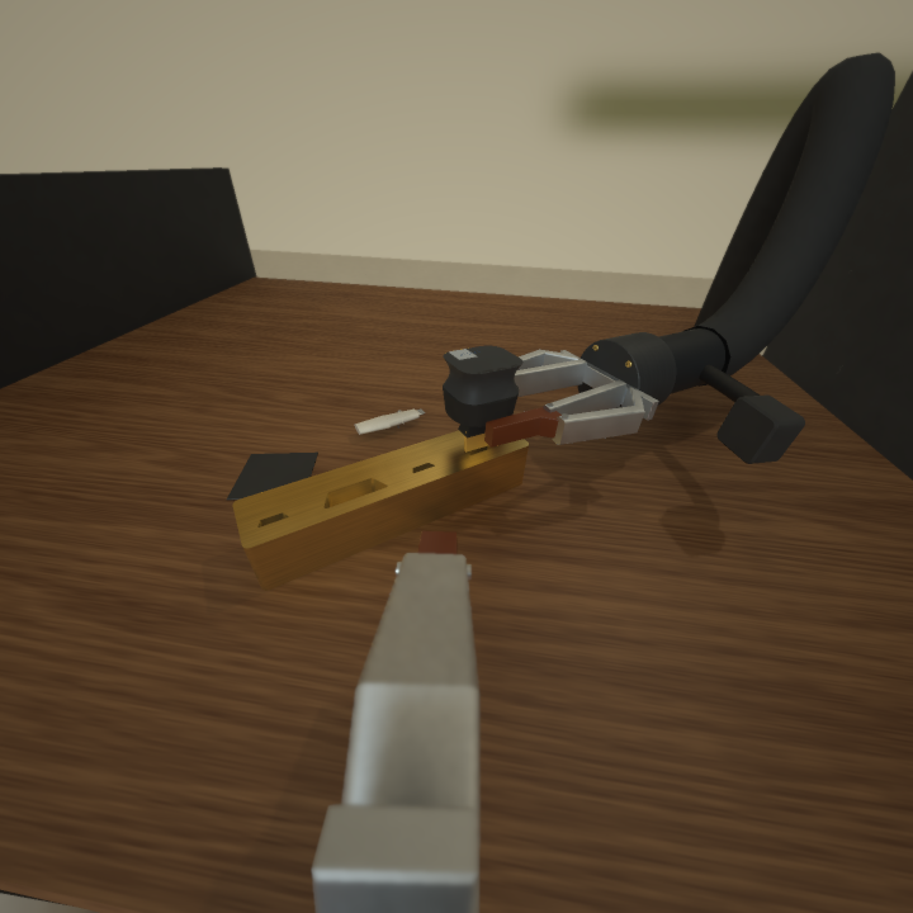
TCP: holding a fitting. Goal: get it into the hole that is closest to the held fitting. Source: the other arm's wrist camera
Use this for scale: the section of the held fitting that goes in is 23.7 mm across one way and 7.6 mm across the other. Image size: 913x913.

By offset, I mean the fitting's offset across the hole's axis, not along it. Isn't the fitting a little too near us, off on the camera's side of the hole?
Yes
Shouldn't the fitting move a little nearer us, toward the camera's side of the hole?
No
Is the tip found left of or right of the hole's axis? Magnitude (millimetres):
left, 3.4 mm
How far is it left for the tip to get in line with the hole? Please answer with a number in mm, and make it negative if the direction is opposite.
-3.4
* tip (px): [476, 445]
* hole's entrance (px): [481, 447]
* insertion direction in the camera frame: [-0.03, 0.79, 0.61]
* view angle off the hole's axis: 54.3 degrees
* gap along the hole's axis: 2.8 mm
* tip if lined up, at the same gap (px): [481, 444]
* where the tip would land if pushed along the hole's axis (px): [476, 448]
